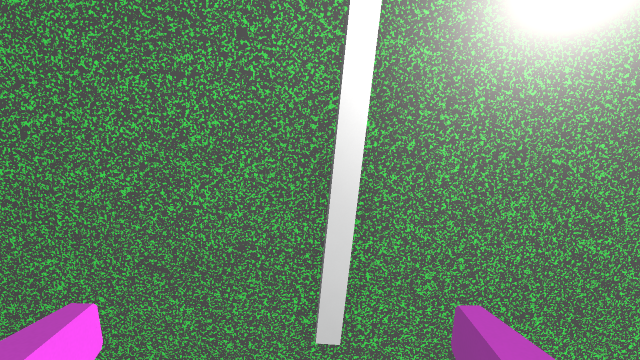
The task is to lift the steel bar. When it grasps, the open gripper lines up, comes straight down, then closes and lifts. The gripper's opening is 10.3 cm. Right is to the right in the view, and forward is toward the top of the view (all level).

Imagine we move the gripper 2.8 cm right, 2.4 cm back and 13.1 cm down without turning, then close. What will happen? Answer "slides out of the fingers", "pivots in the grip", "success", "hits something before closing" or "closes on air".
success
